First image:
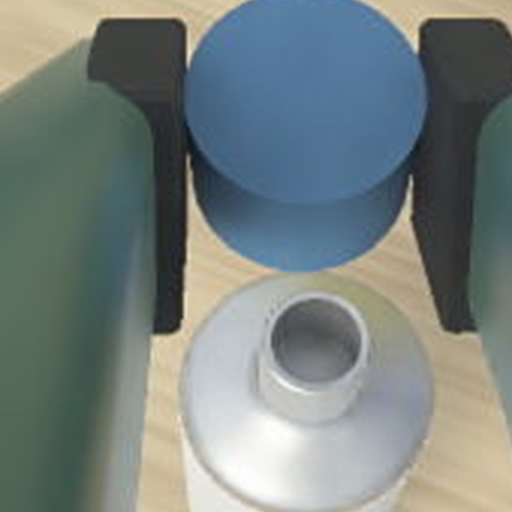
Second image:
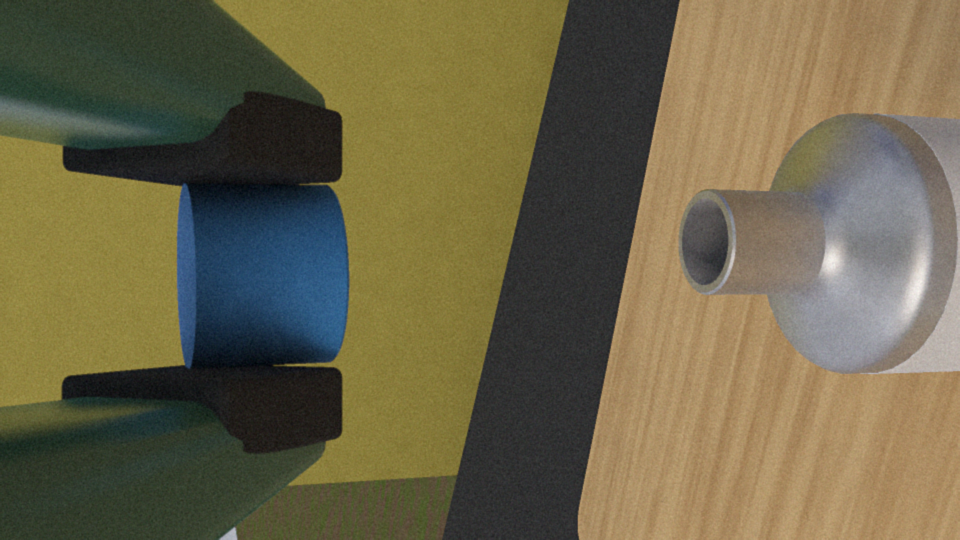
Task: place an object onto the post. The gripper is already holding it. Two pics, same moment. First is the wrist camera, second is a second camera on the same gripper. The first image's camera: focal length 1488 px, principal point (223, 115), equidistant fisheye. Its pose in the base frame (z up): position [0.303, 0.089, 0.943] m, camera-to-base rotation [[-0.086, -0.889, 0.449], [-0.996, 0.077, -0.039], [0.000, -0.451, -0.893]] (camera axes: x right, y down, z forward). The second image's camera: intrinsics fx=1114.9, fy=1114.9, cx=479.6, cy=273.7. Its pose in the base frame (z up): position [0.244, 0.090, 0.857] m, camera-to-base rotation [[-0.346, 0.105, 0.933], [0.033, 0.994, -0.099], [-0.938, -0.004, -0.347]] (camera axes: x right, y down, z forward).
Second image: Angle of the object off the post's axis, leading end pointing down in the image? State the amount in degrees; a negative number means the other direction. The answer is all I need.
-1
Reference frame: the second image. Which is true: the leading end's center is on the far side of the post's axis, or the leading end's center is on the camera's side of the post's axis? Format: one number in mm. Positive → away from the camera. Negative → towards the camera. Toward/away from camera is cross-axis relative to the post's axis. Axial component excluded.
0.2
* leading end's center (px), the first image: (300, 171)
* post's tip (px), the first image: (316, 341)
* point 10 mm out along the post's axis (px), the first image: (322, 310)
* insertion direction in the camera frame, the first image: [0.00, 0.45, 0.89]
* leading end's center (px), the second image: (328, 273)
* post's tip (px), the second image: (704, 241)
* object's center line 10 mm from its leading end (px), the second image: (227, 275)
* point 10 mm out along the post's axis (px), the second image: (625, 240)
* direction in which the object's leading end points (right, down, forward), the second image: [0.94, -0.02, 0.35]
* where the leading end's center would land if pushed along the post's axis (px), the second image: (702, 275)
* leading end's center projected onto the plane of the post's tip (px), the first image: (281, 337)
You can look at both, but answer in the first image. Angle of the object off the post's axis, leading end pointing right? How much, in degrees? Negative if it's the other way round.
1
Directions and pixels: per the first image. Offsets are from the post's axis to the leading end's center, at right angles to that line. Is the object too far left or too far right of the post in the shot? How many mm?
Left, 3.8 mm
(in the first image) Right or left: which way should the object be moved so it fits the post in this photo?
right
